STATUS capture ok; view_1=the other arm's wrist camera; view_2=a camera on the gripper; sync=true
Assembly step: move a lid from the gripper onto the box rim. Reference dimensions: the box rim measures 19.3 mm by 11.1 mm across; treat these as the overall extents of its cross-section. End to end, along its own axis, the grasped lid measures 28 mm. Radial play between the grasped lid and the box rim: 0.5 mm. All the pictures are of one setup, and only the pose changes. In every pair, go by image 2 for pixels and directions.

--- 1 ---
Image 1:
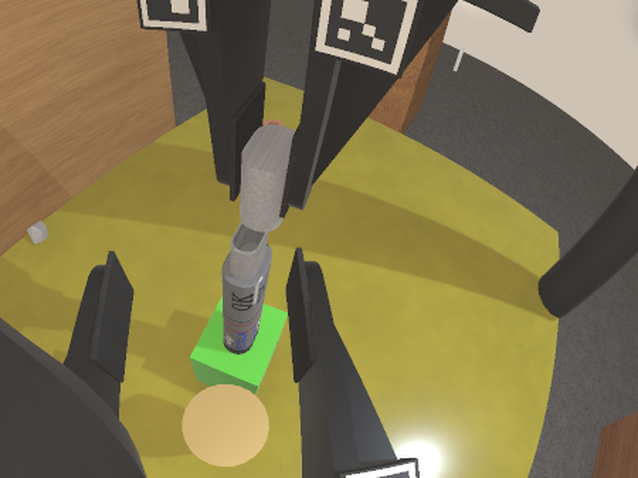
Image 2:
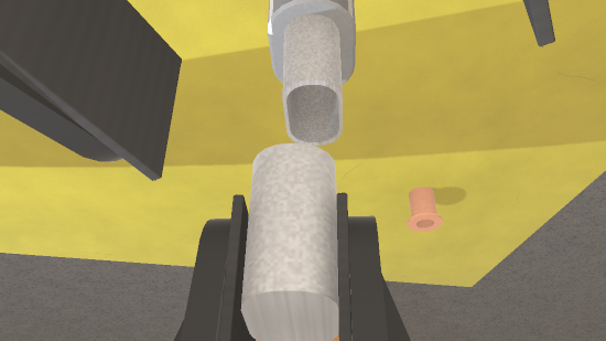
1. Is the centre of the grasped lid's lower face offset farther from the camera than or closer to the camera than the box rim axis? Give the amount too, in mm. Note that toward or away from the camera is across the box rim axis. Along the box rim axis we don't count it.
farther, 4.5 mm
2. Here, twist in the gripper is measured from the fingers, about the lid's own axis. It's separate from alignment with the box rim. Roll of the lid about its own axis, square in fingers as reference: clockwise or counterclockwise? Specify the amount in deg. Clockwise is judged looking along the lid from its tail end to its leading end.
0°
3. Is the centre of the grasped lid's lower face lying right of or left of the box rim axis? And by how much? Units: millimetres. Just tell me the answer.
left, 3.3 mm
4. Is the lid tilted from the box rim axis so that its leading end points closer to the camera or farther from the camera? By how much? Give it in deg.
farther, 3°
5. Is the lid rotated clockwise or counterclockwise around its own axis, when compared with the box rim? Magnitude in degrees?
0°
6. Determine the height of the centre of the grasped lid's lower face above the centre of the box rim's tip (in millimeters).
12.3 mm

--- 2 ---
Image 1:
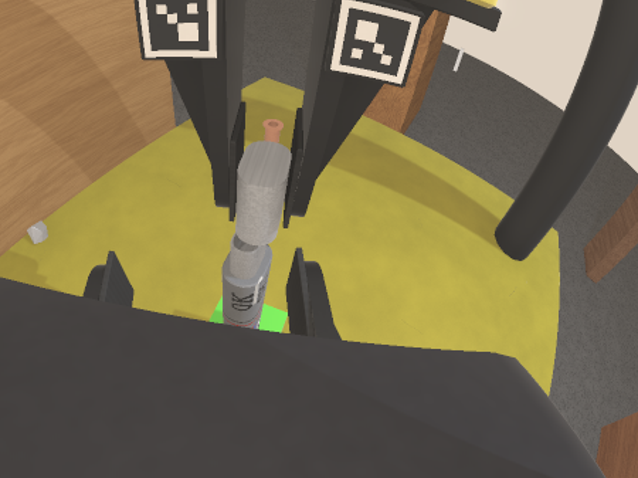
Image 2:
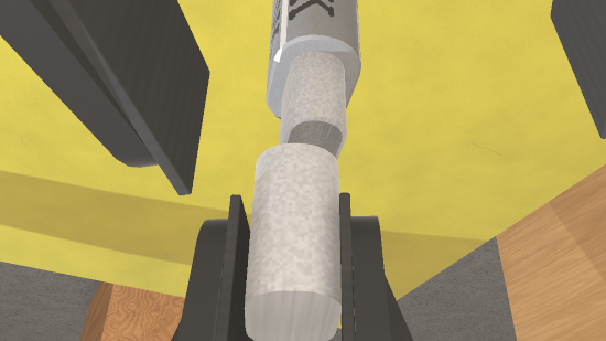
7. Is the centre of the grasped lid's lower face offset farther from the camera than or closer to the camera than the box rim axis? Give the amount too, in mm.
farther, 1.9 mm
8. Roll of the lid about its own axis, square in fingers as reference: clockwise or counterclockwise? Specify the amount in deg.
clockwise, 7°
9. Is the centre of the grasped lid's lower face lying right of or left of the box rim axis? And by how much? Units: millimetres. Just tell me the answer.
left, 2.7 mm
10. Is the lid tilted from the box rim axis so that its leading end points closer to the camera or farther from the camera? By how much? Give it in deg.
0°
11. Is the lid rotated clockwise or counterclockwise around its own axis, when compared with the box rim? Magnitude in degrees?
counterclockwise, 8°
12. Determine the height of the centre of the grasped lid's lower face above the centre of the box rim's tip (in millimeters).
6.1 mm

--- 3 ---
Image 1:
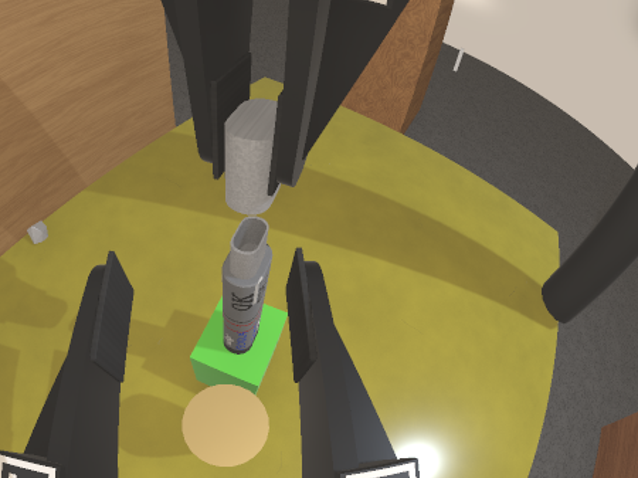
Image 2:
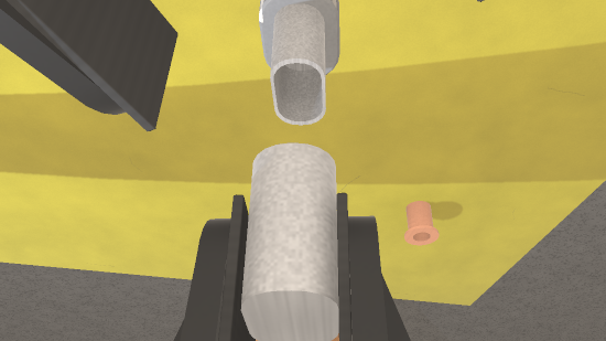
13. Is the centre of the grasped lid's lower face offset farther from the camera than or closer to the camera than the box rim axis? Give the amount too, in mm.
0.0 mm
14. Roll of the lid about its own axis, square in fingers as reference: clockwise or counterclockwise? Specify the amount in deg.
0°
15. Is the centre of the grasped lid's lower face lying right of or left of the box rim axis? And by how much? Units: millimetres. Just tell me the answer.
0.0 mm
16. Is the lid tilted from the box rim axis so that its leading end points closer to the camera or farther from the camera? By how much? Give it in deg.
0°
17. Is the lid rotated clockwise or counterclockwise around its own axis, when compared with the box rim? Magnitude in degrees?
0°
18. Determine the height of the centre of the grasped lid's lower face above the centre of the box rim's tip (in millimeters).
22.9 mm

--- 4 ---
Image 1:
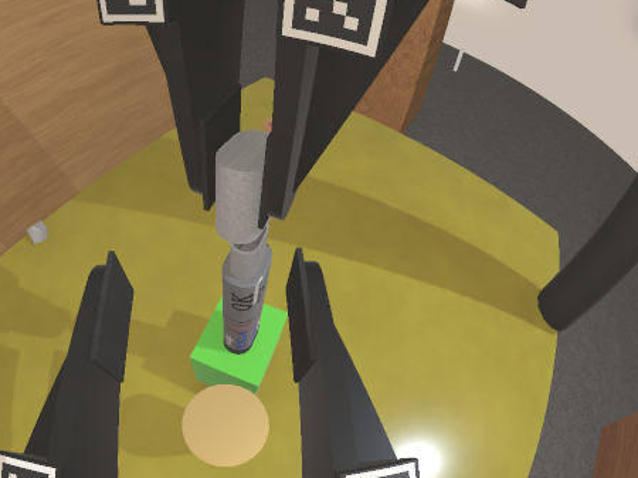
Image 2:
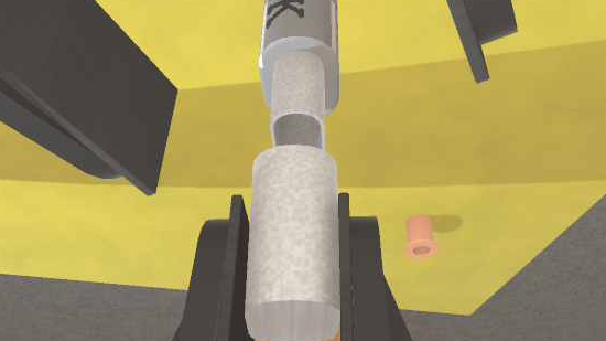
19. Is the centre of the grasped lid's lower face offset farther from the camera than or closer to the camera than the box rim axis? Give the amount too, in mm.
closer, 6.6 mm
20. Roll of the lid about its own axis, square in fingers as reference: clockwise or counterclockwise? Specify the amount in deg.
clockwise, 4°
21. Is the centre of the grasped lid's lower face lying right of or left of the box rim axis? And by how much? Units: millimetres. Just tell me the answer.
left, 0.5 mm
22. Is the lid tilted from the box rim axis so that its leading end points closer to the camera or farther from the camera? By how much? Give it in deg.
closer, 4°
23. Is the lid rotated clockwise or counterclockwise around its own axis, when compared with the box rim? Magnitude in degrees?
clockwise, 4°
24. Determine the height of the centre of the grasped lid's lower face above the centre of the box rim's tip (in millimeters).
15.0 mm
